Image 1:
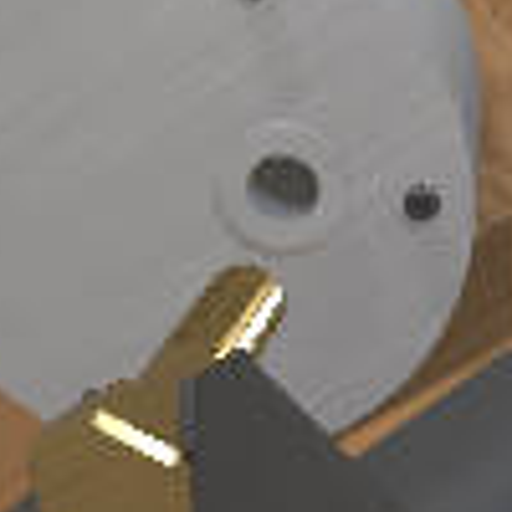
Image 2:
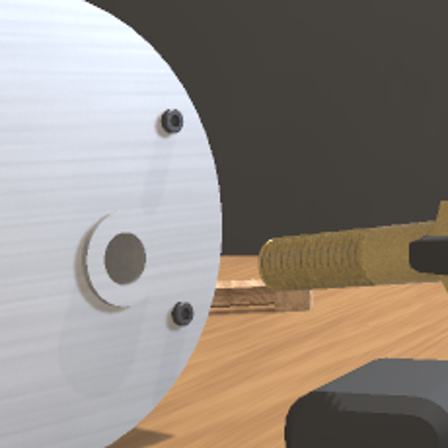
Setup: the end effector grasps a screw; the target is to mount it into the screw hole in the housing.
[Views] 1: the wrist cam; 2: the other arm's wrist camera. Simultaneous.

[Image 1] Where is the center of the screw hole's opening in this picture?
[282, 189]

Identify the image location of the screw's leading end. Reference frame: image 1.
[247, 299]

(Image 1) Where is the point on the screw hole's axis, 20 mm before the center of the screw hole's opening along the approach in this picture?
[262, 241]

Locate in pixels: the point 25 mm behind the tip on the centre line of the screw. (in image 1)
[187, 385]

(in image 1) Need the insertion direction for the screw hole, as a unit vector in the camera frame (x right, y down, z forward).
[0.22, -0.40, 0.89]

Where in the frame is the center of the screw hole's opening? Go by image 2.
[125, 258]

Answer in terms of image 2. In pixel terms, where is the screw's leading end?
[276, 265]

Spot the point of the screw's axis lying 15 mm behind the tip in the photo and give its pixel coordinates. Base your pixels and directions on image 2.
[336, 259]

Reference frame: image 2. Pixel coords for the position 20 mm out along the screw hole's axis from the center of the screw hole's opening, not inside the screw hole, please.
[192, 262]

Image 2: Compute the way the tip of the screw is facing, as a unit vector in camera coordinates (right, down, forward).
[-0.71, 0.07, 0.70]

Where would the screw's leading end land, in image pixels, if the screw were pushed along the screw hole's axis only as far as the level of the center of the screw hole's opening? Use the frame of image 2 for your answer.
[131, 257]

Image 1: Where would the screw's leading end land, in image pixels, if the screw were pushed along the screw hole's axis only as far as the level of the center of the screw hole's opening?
[291, 182]

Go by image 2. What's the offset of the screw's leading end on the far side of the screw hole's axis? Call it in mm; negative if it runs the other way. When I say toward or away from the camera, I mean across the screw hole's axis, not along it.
1.6

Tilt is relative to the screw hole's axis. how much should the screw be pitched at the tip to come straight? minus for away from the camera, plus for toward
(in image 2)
+3°
